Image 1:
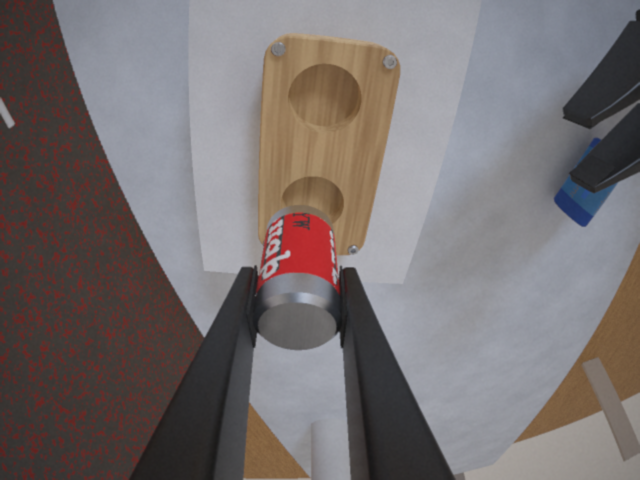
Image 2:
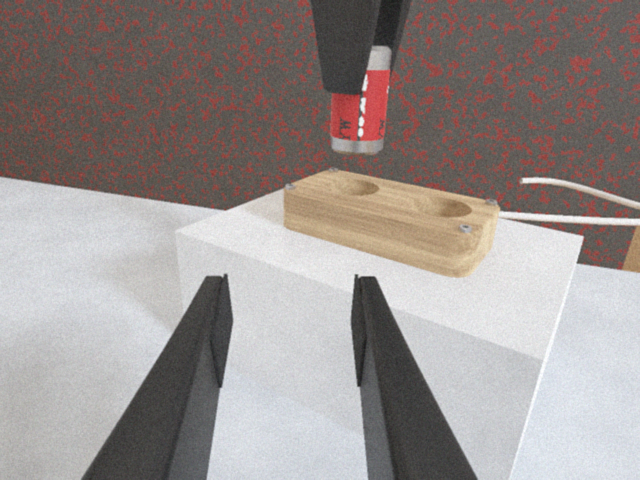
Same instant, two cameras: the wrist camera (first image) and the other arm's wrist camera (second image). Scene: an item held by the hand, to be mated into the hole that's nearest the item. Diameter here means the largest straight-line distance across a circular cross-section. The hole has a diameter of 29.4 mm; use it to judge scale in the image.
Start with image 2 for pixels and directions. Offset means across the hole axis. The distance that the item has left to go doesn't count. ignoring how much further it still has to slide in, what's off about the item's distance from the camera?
it's too far
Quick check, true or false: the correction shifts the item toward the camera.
True
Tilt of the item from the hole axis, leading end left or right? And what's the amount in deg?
0°
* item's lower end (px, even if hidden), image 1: (300, 230)
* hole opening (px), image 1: (312, 204)
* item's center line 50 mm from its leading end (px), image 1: (297, 324)
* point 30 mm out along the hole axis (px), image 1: (312, 244)
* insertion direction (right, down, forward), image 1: [-0.02, -0.61, 0.80]
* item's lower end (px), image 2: (356, 150)
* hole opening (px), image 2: (352, 186)
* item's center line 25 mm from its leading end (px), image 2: (359, 101)
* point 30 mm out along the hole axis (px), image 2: (355, 131)
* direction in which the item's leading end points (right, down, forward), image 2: [-0.03, 0.91, 0.41]
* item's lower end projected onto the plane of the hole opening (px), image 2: (353, 184)
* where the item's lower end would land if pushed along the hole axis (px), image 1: (301, 207)
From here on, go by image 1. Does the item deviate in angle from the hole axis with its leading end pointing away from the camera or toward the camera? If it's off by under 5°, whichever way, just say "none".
none
